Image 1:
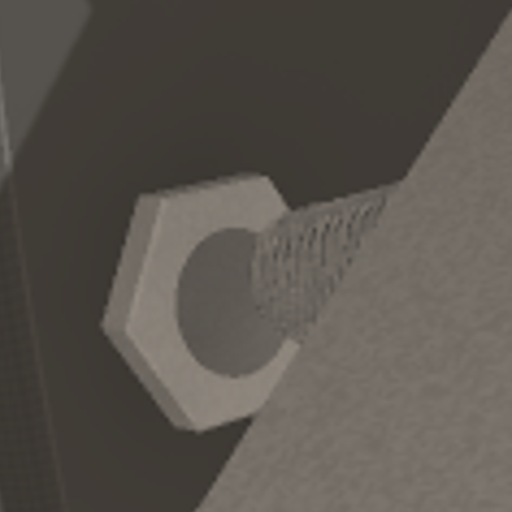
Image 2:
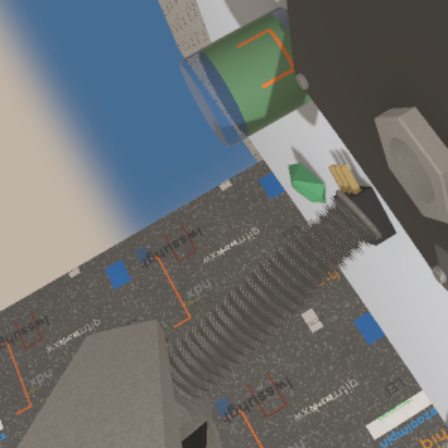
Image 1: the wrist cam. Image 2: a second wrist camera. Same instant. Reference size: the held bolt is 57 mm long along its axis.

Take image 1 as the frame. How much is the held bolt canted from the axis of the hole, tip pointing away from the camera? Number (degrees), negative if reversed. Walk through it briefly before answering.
If it were straight, the held bolt would be seen about 42° from end-on
It's seen about 30° from end-on
Its back end leans 42 - 30 = 12° closer to the camera, so its tip points farther from the camera
Answer: 12
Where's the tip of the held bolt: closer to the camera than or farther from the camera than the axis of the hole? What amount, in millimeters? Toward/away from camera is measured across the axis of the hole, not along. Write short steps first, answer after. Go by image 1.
Image 1: tip at (308, 279), hole at (235, 302)
Image 2: tip at (360, 212), hole at (411, 170)
Let g be the gap along the axis, d the offset away from image 1's camera, and s the offset downward in image 1
s ≈ -2.8 mm
In image 1 it looks 5.9 mm out along the axis: 0.64 g + 0.77 d + 0.01 s = 5.9
In image 2 it looks 11.6 mm out along the axis: 0.95 g - 0.01 d - 0.31 s = 11.6
Solving: g = 11.3 mm, d = -1.7 mm
Answer: 1.7 mm closer
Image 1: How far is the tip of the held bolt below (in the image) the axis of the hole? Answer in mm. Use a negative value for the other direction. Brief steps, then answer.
Tip at (308, 279), hole at (235, 302)
Gap along the axis ≈ 11.2 mm
Pushed straight in, it lands at (224, 270)
Its miss has a component of 31.0 px up in the image
Scale that way ≈ 11.15 px/mm
Offset = 31.0 / 11.15 = 2.8 mm
Answer: -2.8
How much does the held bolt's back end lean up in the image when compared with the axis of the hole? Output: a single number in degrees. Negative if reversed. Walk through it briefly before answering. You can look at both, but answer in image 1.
Tip at (308, 279)
10 mm back along its center line: (370, 266)
If it were straight, that would be at (391, 286)
The difference has a component of 18.4 px up in the image
At about 12.23 px/mm, that's 18.4 / 12.23 = 1.5 mm
Its back end leans asin(1.5 / 10) = 9° that way, so its tip points down in the image
Answer: 9
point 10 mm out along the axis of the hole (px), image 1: (310, 311)
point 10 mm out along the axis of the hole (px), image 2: (364, 199)
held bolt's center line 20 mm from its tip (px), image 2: (277, 289)
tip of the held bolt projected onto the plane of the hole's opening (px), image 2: (412, 180)
